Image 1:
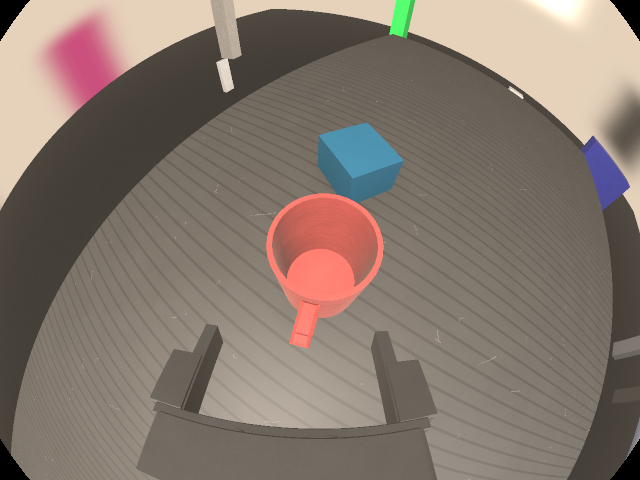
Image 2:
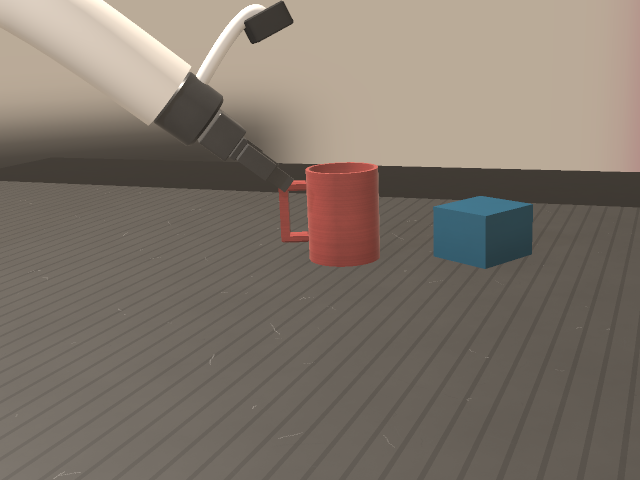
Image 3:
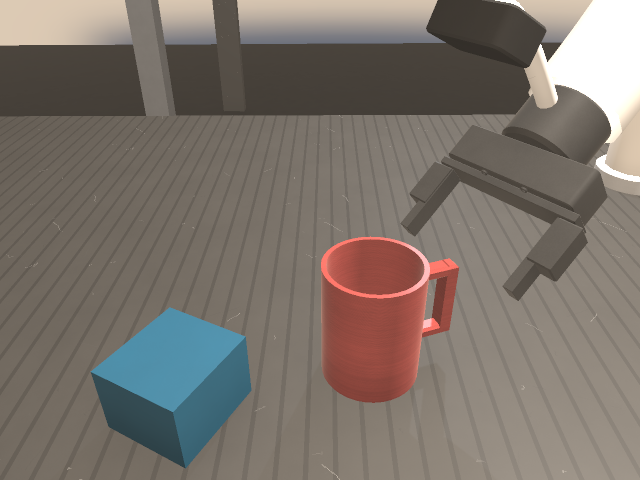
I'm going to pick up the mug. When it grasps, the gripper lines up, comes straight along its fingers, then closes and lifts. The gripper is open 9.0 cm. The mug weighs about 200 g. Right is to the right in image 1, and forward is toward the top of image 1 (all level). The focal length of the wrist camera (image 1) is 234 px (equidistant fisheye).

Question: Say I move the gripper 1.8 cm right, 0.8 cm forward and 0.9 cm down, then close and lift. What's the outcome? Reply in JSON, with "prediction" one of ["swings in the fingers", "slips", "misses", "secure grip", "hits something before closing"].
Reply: {"prediction": "secure grip"}
